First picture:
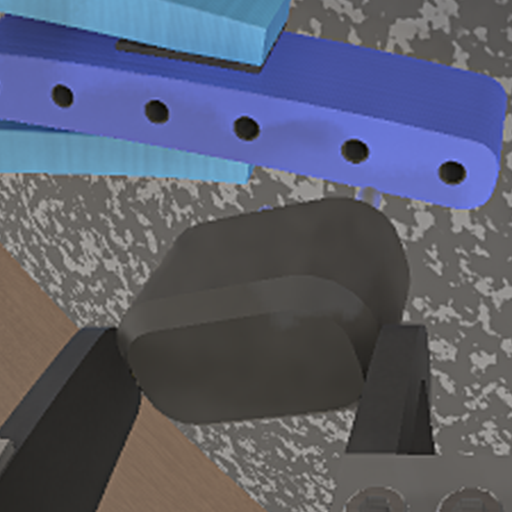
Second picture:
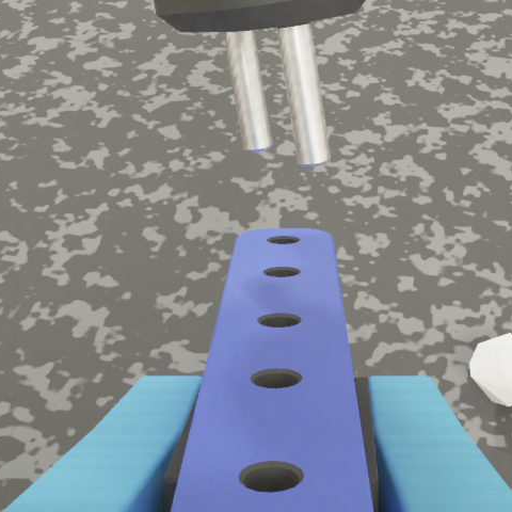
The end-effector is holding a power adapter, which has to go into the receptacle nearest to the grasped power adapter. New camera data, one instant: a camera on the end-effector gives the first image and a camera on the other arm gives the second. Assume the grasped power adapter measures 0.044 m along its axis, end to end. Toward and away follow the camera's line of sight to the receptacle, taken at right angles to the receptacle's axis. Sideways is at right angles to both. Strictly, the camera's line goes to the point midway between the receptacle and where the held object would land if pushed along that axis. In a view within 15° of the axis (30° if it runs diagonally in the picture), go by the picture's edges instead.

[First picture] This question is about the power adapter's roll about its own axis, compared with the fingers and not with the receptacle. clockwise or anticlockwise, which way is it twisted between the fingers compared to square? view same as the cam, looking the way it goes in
anticlockwise

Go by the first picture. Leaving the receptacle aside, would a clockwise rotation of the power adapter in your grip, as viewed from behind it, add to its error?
No

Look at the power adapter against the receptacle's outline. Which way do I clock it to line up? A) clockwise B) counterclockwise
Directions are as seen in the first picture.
A

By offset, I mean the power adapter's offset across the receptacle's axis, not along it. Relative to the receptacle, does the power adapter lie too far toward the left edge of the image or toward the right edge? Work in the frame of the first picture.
It lies too far toward the left edge.

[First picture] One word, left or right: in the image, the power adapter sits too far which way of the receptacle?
left

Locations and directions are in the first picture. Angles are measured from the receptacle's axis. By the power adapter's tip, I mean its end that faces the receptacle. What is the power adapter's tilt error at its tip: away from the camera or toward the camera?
The tip is off by 8° away from the camera.

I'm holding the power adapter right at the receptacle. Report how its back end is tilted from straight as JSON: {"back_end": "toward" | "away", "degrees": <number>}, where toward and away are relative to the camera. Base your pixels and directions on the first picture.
{"back_end": "toward", "degrees": 8}

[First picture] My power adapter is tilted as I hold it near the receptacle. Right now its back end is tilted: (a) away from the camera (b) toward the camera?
b
